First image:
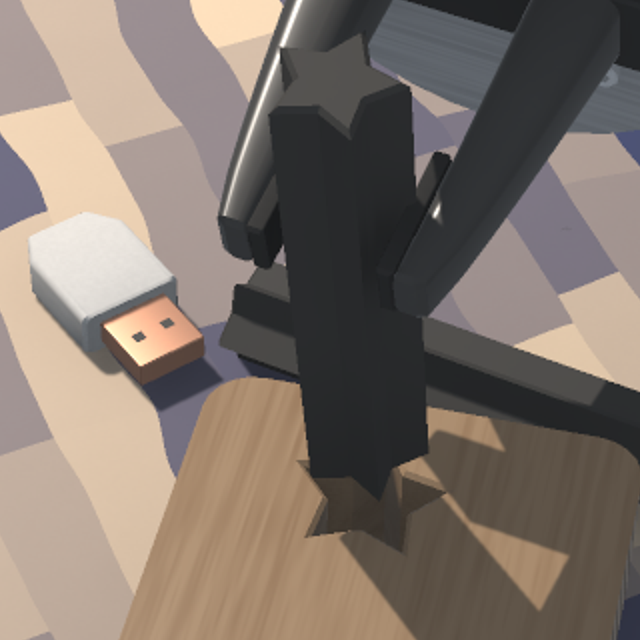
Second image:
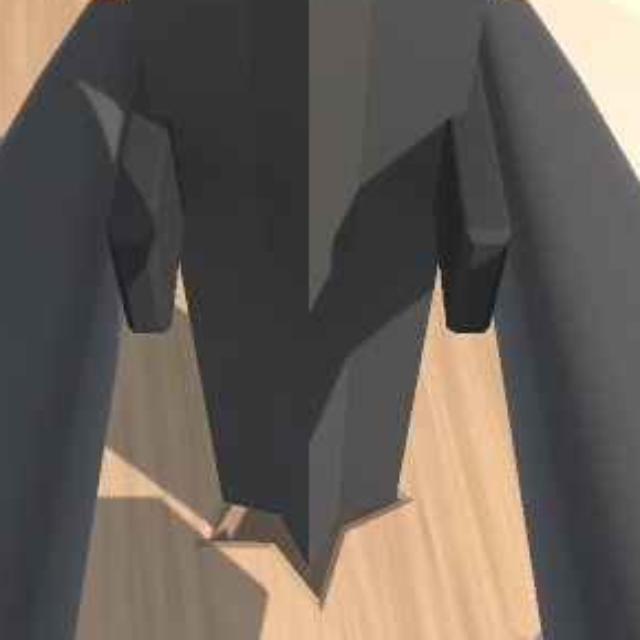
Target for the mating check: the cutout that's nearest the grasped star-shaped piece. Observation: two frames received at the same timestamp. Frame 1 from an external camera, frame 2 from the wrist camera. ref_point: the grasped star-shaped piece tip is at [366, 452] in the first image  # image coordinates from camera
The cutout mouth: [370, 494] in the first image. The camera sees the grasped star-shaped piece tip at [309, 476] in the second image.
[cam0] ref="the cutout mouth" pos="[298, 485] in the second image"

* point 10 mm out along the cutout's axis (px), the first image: [372, 447]
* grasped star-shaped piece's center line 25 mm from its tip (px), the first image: [357, 350]
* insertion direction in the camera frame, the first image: [-0.07, 0.67, 0.74]
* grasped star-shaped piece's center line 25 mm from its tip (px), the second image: [309, 357]
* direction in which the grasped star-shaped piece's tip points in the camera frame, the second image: [0.00, 0.67, 0.74]
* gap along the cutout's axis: 0.008 m
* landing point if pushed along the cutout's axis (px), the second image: [309, 492]
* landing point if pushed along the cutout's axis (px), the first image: [365, 488]
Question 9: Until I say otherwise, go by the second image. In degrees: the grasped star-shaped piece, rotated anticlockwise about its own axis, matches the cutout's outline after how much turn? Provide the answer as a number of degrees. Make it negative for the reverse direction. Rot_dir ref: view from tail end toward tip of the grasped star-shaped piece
+11.1
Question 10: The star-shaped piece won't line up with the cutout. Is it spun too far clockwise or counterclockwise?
It's spun 11.1° too far clockwise.
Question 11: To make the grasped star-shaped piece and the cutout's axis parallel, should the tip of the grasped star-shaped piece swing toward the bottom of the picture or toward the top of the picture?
up
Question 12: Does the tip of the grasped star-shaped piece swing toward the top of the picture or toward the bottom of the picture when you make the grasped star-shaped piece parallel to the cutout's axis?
up
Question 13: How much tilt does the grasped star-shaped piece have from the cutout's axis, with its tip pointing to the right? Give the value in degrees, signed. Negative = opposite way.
0.0
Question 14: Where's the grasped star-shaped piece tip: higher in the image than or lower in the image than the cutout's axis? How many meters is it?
lower, 0.001 m
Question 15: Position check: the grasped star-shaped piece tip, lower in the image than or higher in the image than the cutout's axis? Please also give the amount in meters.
lower, 0.001 m
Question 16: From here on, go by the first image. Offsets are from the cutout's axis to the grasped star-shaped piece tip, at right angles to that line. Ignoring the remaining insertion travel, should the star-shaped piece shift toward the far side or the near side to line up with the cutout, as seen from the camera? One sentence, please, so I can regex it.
It should shift toward the near side.
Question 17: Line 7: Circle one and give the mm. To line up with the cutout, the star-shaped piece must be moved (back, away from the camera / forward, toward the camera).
Forward, toward the camera, 1 mm
